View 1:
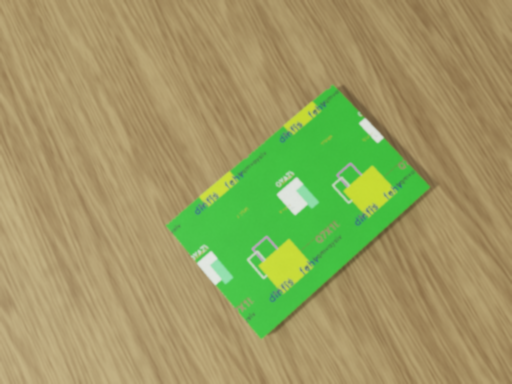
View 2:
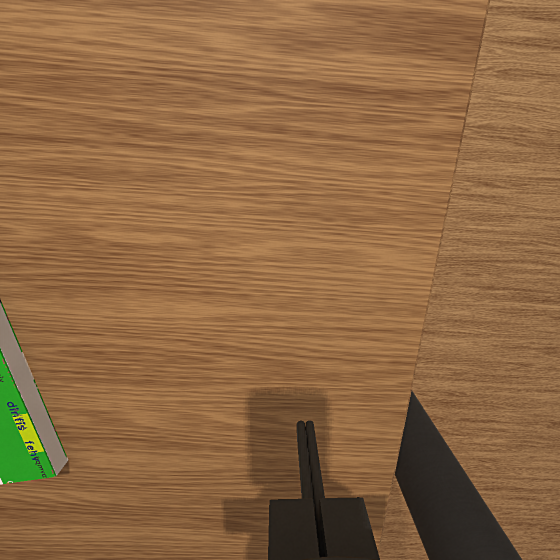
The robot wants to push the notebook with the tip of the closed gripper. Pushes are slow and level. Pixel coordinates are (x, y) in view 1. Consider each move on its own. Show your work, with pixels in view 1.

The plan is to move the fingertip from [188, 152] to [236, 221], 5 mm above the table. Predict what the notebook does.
Center of mass: [297, 207]
Looking along the push, its line passes 39 mm right of the center of mass.
Pushing on the right turns it counterclockwise.
Answer: It slides, and turns counterclockwise by about 15° (seen from above).

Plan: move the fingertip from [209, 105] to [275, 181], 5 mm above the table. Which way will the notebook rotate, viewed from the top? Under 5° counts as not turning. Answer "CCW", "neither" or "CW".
Center of mass: [297, 207]
Looking along the push, its line passes 1 mm left of the center of mass.
That leaves almost no lever to turn it.
Answer: neither

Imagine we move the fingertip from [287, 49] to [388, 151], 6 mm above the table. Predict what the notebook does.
Center of mass: [297, 207]
Looking along the push, its line passes 71 mm left of the center of mass.
Pushing on the left turns it clockwise.
Answer: It slides, and turns clockwise by about 30° (seen from above).

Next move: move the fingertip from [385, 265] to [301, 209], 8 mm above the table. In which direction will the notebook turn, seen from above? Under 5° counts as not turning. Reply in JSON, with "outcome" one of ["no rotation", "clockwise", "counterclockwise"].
Center of mass: [297, 207]
The line of the push goes through the center of mass.
That leaves almost no lever to turn it.
Answer: {"outcome": "no rotation"}

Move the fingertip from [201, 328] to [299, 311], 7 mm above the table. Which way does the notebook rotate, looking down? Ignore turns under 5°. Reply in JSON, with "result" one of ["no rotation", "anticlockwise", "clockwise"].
Center of mass: [297, 207]
Looking along the push, its line passes 66 mm right of the center of mass.
Pushing on the right turns it counterclockwise.
Answer: {"result": "anticlockwise"}
